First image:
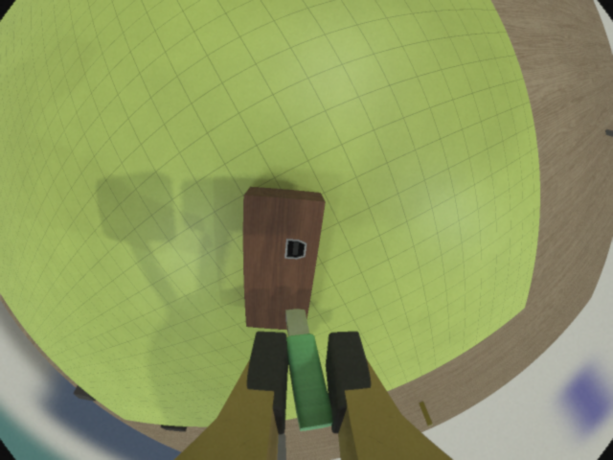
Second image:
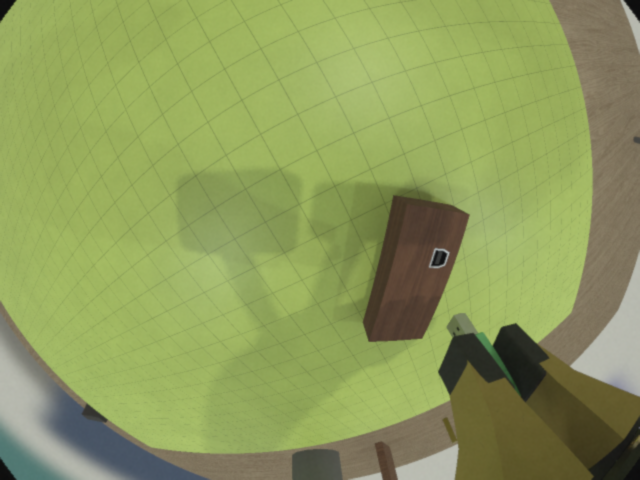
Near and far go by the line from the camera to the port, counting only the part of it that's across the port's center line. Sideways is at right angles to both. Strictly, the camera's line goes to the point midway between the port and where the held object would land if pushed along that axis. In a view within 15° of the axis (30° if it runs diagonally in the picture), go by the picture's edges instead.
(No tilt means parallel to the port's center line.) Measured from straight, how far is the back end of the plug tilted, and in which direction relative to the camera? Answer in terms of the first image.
12°, away from the camera

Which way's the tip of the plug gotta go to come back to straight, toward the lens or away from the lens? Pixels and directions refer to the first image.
Away

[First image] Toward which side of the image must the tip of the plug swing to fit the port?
Right

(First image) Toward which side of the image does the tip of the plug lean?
Left

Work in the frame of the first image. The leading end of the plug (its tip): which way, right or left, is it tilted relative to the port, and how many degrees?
Left, 6°

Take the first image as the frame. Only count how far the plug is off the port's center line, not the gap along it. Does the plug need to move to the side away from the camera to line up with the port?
No

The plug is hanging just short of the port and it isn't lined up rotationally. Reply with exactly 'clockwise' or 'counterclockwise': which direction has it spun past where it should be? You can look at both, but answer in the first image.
counterclockwise

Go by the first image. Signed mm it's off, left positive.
1.5 mm

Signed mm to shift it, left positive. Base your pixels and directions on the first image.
-1.5 mm
